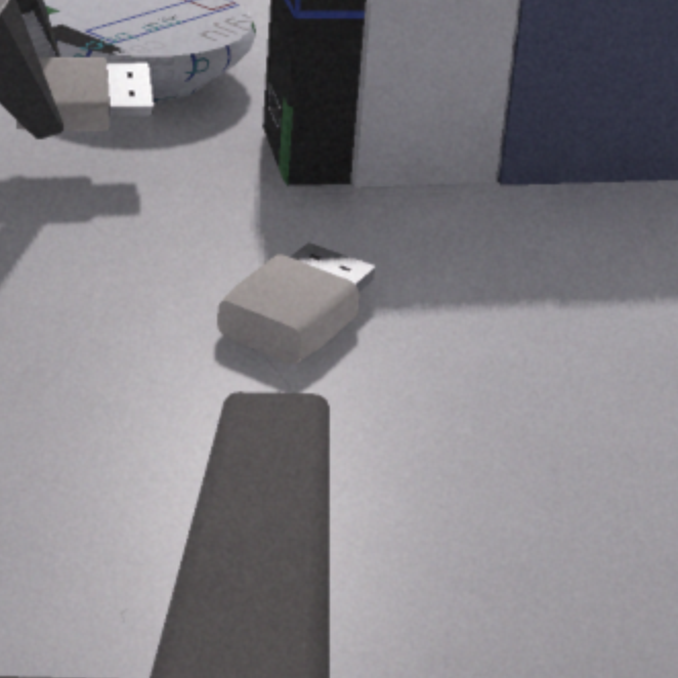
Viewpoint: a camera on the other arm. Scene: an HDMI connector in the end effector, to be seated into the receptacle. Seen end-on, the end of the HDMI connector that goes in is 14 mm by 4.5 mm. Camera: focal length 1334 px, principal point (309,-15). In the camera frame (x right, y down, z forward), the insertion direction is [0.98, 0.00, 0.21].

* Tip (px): (150,92)
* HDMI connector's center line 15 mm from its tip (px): (78,93)
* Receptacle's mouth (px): (274,106)
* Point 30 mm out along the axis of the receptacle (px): (135,109)
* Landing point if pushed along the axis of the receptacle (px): (275,90)
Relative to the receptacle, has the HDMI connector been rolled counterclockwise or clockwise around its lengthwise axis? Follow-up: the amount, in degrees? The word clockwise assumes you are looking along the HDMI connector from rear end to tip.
Clockwise, 15°
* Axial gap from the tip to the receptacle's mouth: 26.9 mm
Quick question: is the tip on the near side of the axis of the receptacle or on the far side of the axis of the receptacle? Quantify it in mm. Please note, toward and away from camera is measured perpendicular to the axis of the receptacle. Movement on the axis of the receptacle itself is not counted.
Unclear from this view: probably between 7.0 mm to the near side and 4.0 mm to the far side. A closer look or another angle would help.
